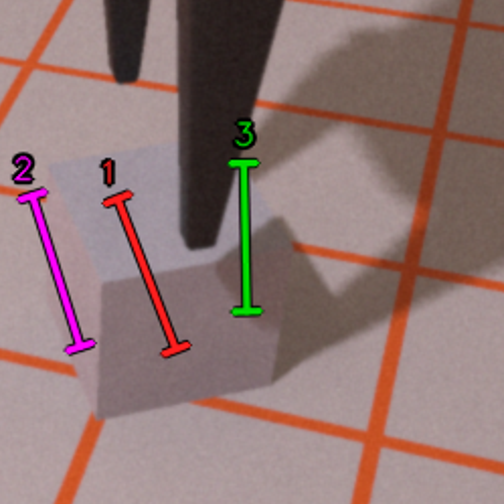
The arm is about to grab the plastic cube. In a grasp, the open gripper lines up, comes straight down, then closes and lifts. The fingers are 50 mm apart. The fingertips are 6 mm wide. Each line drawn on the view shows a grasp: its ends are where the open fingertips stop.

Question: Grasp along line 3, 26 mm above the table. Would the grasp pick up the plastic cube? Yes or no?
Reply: No
